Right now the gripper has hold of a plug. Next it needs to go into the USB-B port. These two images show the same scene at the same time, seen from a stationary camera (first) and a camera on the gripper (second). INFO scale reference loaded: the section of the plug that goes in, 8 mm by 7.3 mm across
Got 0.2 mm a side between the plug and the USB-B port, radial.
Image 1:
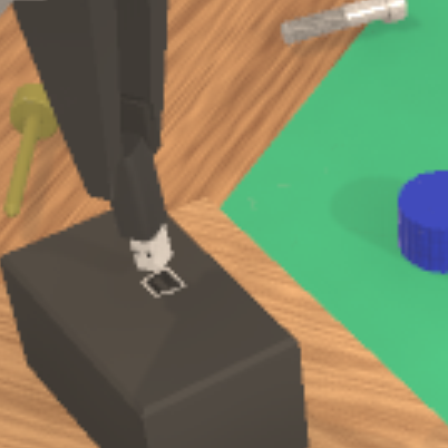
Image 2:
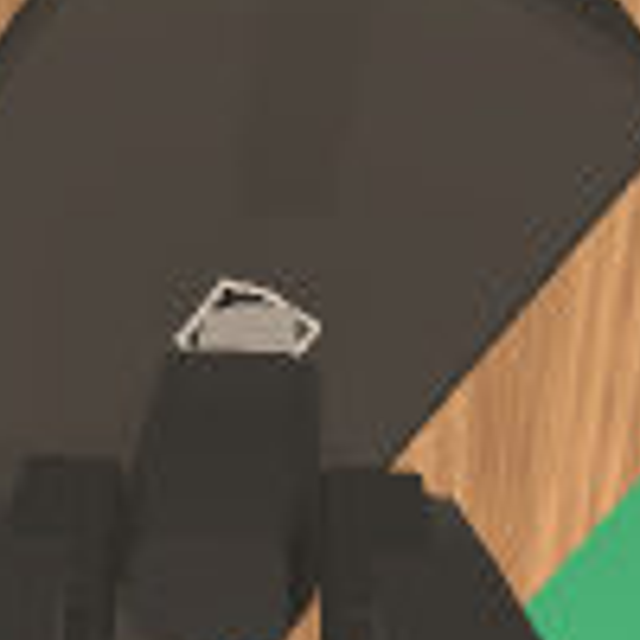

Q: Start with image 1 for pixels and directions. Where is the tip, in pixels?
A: (153, 261)

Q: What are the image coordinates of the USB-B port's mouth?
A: (162, 282)

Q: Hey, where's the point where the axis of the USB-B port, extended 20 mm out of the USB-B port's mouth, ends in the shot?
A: (151, 222)

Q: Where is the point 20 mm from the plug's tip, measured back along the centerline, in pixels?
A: (137, 201)

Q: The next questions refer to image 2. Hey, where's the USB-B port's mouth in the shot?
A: (243, 339)

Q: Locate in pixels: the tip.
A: (249, 349)

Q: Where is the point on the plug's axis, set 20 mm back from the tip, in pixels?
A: (231, 461)

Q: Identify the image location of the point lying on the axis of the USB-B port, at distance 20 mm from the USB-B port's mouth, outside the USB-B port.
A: (239, 455)

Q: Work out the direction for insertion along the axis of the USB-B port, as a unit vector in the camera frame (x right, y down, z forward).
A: [0.11, -0.27, 0.96]

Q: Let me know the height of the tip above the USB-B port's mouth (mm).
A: 6

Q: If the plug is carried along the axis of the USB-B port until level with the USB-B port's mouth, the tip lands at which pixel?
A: (250, 316)

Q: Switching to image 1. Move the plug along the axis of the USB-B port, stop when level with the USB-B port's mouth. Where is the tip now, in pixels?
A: (156, 280)

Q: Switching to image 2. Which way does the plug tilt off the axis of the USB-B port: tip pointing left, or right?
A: right

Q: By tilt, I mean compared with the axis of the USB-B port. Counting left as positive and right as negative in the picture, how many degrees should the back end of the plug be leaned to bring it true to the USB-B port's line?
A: -3°

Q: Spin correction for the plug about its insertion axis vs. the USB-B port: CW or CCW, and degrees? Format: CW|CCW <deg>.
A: CW 34

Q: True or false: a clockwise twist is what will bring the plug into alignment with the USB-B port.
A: True

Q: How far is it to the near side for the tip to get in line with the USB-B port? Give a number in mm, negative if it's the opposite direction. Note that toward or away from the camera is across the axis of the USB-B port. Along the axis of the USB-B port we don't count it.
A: -2

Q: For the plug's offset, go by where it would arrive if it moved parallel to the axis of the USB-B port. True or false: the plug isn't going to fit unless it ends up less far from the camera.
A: False

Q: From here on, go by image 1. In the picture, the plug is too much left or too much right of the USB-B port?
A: Too much left

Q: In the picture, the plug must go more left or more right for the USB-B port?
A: More right
